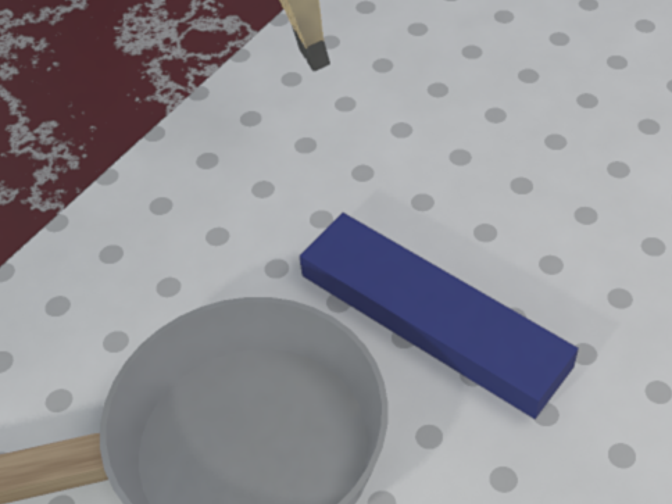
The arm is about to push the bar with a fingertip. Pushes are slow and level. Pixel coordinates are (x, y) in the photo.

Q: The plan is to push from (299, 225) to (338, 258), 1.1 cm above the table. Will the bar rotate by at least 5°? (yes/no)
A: no
